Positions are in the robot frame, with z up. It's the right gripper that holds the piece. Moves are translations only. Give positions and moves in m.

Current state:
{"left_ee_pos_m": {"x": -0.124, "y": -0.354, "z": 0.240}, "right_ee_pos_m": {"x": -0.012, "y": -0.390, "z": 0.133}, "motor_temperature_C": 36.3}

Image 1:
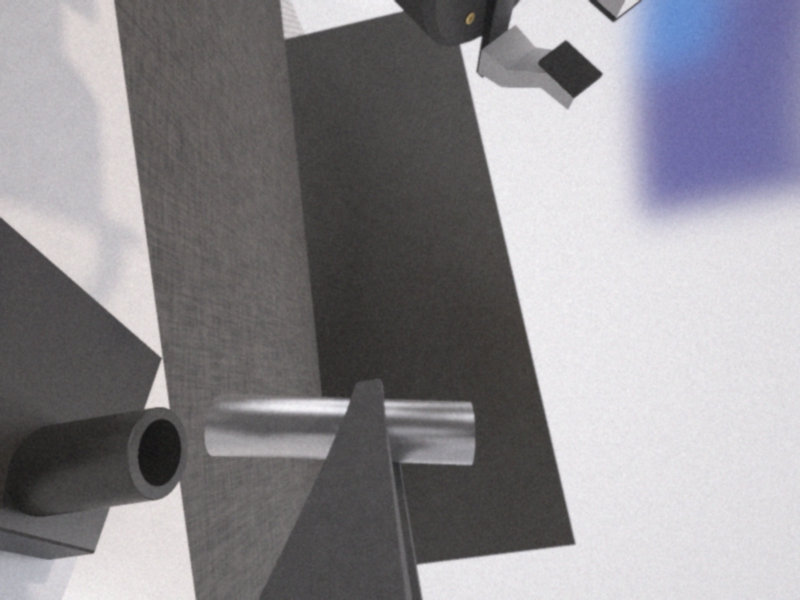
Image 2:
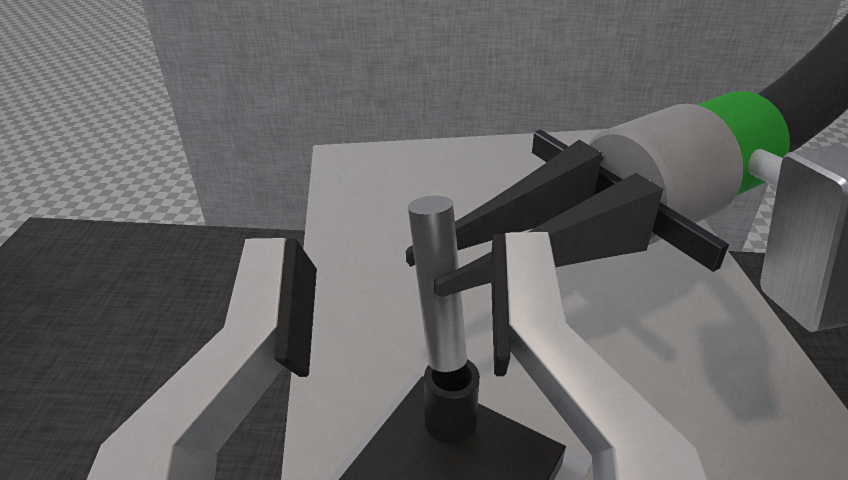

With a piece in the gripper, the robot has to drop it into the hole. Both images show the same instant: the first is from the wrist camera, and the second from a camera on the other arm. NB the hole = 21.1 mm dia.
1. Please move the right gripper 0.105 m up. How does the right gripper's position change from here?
{"x": 0.000, "y": 0.000, "z": 0.105}
